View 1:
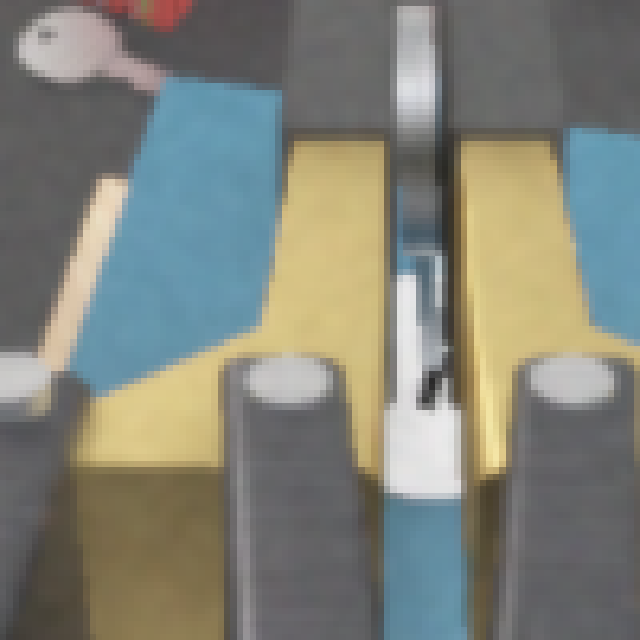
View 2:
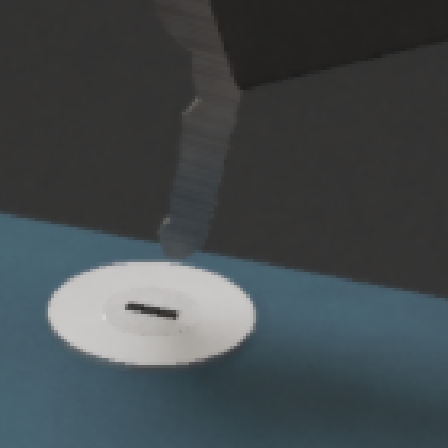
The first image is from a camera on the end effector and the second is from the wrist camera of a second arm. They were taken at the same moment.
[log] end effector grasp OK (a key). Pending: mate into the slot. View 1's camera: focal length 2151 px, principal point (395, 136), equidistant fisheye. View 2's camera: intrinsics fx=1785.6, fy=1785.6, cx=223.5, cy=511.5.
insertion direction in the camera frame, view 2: [-0.04, 0.81, 0.59]
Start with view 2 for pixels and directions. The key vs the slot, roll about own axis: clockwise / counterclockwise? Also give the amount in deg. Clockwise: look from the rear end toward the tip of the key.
counterclockwise, 10 degrees
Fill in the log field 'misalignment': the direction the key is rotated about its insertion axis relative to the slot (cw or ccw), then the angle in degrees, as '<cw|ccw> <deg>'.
ccw 10
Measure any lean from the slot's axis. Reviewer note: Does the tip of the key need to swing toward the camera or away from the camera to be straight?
The tip needs to swing 4° toward the camera.
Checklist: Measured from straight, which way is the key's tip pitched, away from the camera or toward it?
The tip is pitched 4° away from the camera.
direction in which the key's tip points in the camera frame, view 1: [0.04, 0.55, 0.84]
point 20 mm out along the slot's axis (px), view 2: (154, 173)
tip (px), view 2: (174, 255)
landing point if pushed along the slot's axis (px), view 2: (172, 313)
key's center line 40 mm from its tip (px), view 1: (418, 119)
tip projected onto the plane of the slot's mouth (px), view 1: (430, 404)
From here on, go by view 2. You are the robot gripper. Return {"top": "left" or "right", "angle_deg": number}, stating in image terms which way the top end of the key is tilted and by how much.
{"top": "right", "angle_deg": 9}
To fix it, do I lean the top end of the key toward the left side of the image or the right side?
Left side
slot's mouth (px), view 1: (431, 381)
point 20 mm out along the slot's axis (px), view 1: (434, 252)
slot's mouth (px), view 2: (151, 311)
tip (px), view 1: (431, 350)
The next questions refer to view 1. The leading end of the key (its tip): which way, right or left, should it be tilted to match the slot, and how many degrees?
Left, 2°
